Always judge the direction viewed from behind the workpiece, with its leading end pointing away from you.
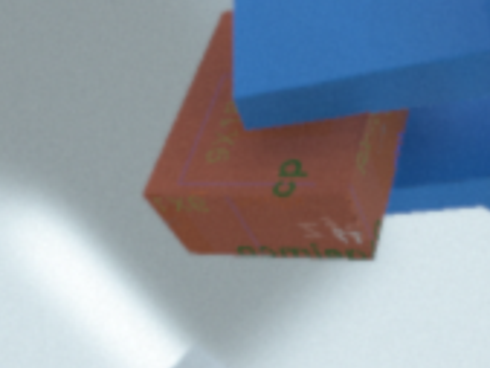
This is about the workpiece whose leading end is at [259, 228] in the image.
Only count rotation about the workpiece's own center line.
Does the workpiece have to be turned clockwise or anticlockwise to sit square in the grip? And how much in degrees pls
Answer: 9 degrees anticlockwise
